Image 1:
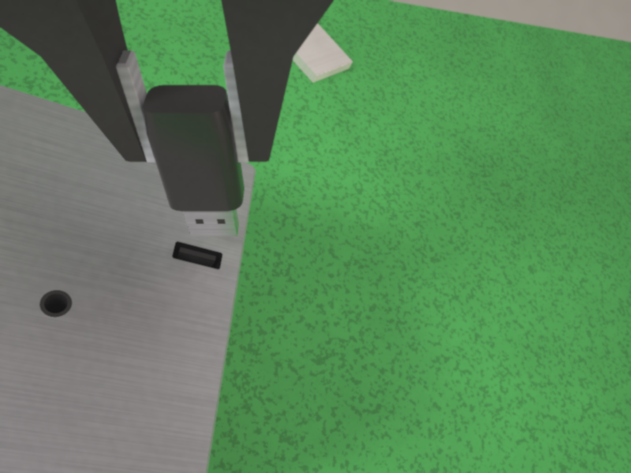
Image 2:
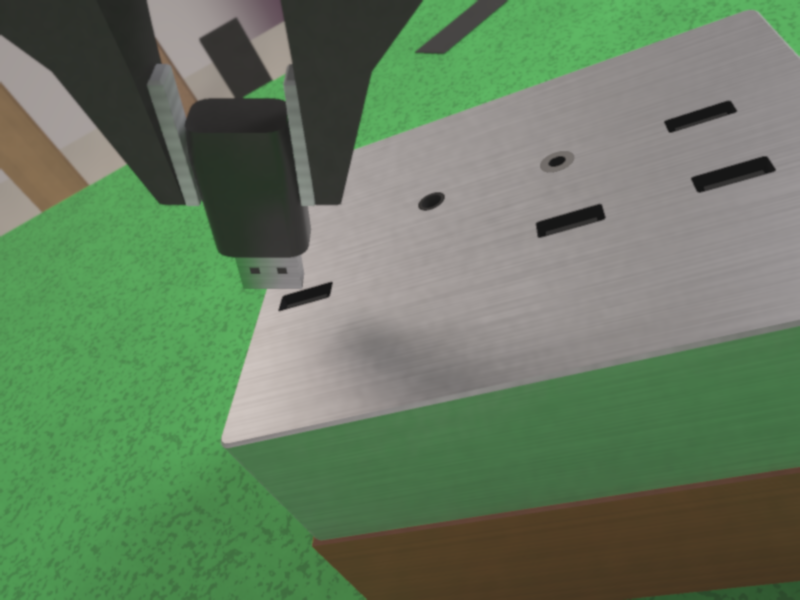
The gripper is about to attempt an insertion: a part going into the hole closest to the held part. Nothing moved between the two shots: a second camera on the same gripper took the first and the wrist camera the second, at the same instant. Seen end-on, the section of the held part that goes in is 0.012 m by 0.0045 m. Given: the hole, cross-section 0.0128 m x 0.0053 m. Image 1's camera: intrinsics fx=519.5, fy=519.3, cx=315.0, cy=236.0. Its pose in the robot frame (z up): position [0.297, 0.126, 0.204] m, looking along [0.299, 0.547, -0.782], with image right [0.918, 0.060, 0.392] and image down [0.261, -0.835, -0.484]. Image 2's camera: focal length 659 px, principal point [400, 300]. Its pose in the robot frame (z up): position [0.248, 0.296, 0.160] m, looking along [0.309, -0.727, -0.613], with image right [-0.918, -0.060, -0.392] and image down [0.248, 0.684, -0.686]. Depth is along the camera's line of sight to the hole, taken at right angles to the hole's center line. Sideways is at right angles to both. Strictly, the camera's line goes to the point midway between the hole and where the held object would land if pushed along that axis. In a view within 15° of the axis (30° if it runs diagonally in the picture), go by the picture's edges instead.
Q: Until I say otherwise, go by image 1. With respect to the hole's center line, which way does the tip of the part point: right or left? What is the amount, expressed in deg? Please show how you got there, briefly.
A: Tip at [215, 229]
30 mm back along its center line: [193, 136]
If it were straight, that would be at [249, 159]
The difference has a component of 60.4 px left
At about 4.88 px/mm, that's 60.4 / 4.88 = 12.4 mm
Its top leans asin(12.4 / 30) = 24° that way, so its tip points right
So: Right, 24 deg

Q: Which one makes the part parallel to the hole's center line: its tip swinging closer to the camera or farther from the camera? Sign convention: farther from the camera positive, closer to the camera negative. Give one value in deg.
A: 2

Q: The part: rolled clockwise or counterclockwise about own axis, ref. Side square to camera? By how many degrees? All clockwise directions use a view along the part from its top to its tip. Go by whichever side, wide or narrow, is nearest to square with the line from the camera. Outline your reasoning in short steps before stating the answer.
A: Across its tip, its midline runs from [191, 229] to [238, 229]
Square to the camera, that would run from [191, 234] to [238, 224]
So it's rolled about 17° clockwise
So: Clockwise, 17 deg

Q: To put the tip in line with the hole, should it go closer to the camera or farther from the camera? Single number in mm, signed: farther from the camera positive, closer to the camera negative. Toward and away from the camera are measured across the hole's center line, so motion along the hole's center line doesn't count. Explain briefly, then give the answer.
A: Image 1: tip at [215, 229], hole at [197, 255]
Image 2: tip at [274, 281], hole at [305, 296]
Let g be the gap along the axis, d the offset away from image 1's camera, and s the offset to the right in image 1
s ≈ 1.1 mm
In image 1 it looks 7.7 mm out along the axis: 0.5 g + 0.87 d - 0.01 s = 7.7
In image 2 it looks 6.1 mm out along the axis: 0.84 g - 0.4 d + 0.37 s = 6.1
Solving: g = 8.6 mm, d = 3.9 mm
So: -3.9
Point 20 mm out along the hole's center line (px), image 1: [216, 216]
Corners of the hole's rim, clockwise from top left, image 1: [175, 240], [223, 253], [219, 270], [171, 258]
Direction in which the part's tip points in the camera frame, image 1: [0.00, 0.64, 0.77]
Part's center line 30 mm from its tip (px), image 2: [248, 163]
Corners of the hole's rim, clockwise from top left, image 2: [282, 295], [333, 280], [330, 297], [277, 312]
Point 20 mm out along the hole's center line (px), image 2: [256, 226]
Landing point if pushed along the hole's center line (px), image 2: [295, 310]
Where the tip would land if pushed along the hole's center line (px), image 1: [207, 245]

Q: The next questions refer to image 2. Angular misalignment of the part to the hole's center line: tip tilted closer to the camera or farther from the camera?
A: Farther

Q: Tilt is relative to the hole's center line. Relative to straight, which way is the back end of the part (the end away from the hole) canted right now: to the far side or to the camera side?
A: Camera side
